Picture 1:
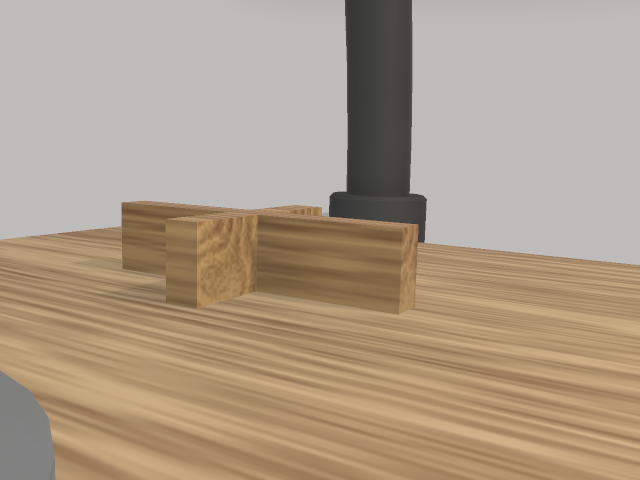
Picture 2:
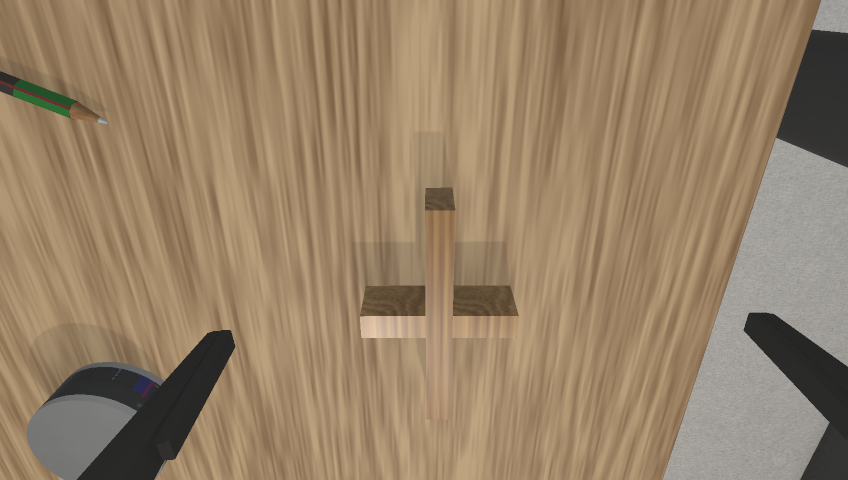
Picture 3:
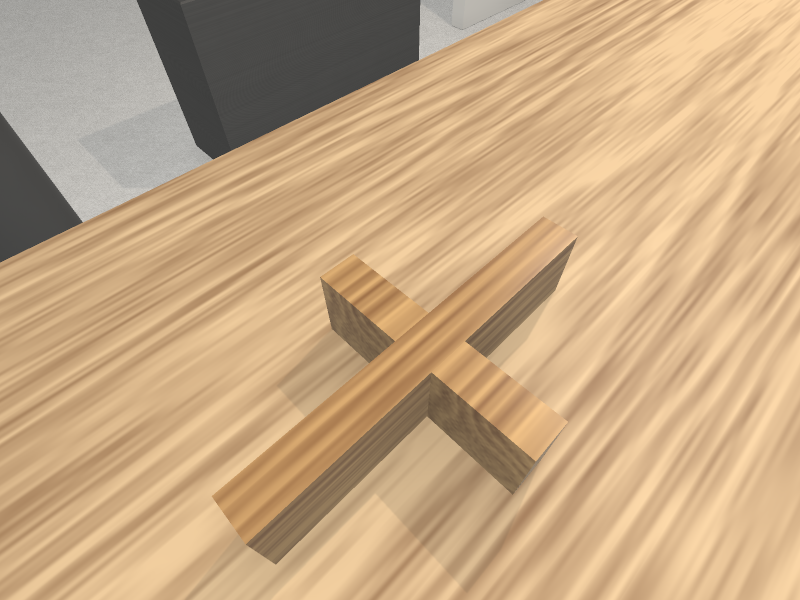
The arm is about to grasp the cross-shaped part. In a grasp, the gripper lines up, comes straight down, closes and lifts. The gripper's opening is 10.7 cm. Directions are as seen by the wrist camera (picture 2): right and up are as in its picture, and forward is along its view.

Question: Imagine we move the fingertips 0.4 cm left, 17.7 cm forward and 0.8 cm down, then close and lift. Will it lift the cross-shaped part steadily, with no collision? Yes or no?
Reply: Yes

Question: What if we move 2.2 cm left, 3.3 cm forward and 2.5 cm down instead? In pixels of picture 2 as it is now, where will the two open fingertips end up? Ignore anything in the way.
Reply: (198, 404) and (585, 392)

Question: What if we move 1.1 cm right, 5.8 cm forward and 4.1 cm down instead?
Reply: (335, 426) and (661, 417)

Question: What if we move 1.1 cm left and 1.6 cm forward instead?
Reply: (215, 324) and (655, 309)

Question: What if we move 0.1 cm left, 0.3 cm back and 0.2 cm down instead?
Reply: (221, 347) and (747, 330)

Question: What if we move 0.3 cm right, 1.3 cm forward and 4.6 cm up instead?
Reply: (267, 134) and (722, 115)

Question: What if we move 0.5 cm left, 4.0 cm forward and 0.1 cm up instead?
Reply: (268, 307) and (637, 295)

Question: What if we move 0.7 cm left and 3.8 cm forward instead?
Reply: (261, 311) and (635, 298)

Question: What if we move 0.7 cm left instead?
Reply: (199, 337) and (708, 320)
